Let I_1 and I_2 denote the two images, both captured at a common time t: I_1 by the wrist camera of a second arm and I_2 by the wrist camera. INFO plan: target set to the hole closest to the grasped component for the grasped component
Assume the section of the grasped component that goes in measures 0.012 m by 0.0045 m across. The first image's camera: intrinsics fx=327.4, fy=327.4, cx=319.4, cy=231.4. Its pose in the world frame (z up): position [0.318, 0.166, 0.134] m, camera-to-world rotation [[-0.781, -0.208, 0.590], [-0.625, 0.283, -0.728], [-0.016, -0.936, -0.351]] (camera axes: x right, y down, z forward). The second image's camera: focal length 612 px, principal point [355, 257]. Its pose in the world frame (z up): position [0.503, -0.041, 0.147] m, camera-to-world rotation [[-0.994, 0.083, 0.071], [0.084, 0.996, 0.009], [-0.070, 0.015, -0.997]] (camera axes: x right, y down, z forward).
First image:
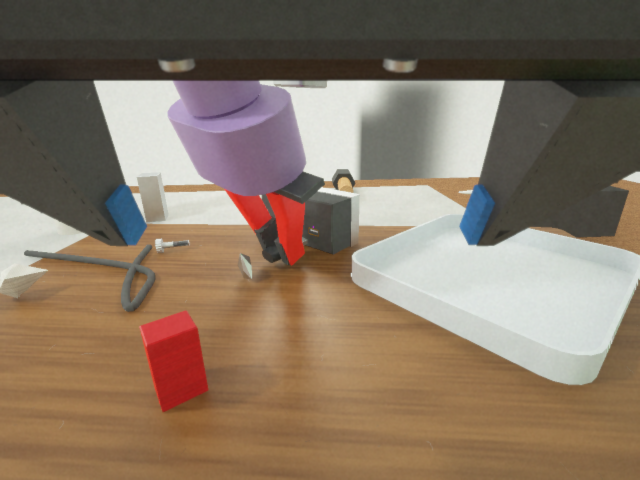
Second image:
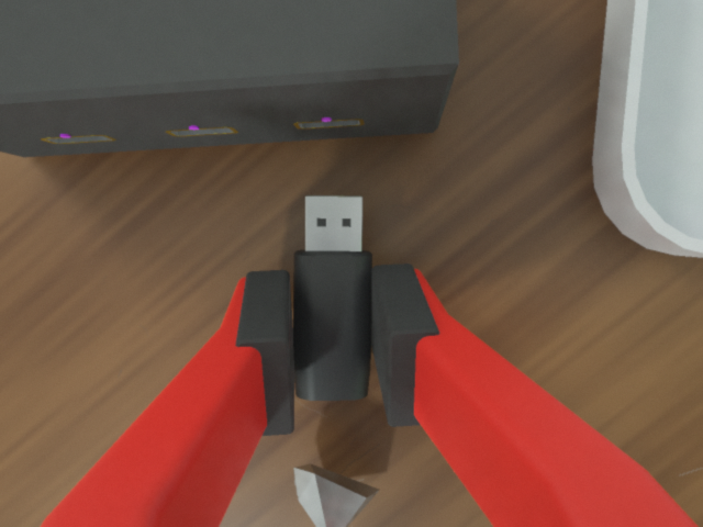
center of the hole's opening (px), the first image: [313, 232]
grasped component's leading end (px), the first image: [303, 239]
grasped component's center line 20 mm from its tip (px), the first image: [287, 246]
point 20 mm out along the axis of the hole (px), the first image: [299, 237]
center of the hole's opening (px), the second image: [329, 124]
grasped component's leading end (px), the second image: [333, 195]
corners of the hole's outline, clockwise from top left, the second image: [297, 123], [358, 119], [360, 124], [301, 128]
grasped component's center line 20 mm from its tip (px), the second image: [332, 287]
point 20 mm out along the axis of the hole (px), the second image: [333, 219]
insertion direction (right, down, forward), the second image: [-0.05, -1.00, -0.01]
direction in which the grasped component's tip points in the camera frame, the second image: [0.01, -1.00, -0.10]
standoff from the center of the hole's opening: 14.7 mm
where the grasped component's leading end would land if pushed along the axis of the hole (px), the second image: [330, 127]
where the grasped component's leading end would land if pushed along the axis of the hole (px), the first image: [313, 235]

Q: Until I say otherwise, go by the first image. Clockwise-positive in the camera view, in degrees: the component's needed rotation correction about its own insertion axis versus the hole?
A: -8.6°

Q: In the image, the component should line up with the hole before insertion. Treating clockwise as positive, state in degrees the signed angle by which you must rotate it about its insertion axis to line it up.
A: -8.6°

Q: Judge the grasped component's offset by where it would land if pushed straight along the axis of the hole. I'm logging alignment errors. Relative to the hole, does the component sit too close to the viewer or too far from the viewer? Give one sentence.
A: It sits too far from the viewer.

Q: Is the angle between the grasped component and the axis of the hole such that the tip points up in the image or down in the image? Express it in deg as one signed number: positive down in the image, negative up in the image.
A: -2.2

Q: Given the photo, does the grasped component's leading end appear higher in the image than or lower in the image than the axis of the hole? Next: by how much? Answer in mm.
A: 2.8 mm lower

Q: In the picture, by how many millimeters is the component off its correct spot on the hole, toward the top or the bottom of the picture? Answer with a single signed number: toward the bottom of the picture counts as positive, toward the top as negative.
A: +2.8 mm

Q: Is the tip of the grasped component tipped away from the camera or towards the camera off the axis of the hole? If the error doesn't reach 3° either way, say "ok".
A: towards

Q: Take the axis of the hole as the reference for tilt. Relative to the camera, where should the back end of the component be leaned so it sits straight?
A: Toward the camera
